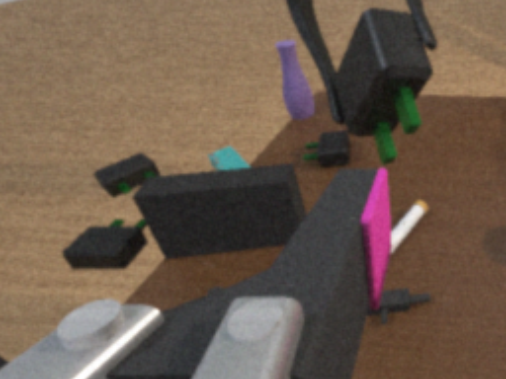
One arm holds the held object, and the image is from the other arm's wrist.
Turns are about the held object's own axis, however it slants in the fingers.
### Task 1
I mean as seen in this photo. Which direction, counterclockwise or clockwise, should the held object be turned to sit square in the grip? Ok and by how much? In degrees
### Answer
26.5 degrees clockwise
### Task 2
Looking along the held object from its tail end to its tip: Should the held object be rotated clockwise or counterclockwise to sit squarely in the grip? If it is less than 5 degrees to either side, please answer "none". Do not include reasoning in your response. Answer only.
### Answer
counterclockwise
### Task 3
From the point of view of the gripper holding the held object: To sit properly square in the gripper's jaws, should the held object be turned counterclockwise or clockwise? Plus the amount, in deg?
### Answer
26.5 degrees counterclockwise
